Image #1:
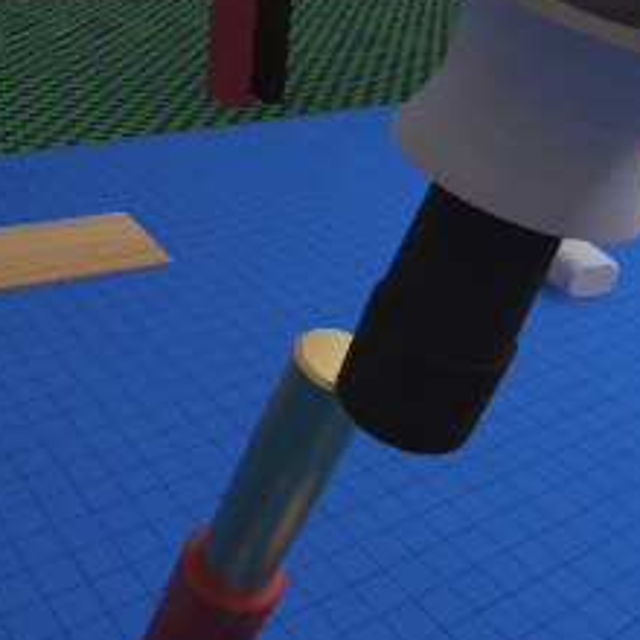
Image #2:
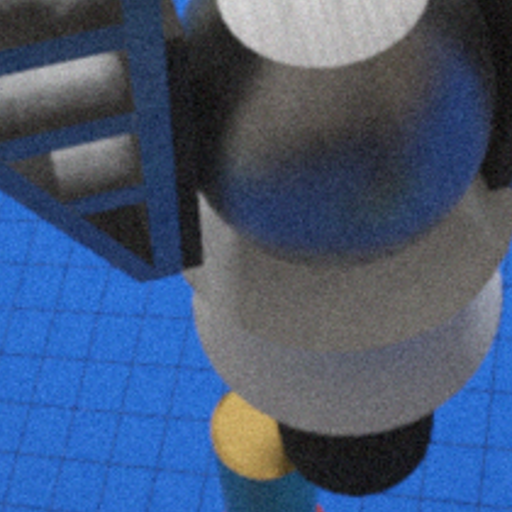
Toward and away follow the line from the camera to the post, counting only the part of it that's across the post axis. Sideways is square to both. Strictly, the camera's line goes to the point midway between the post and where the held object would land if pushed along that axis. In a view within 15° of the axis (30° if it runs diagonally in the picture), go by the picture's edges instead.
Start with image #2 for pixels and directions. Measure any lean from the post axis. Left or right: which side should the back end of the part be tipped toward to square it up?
Right
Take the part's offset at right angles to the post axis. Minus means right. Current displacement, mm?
-10.2 mm
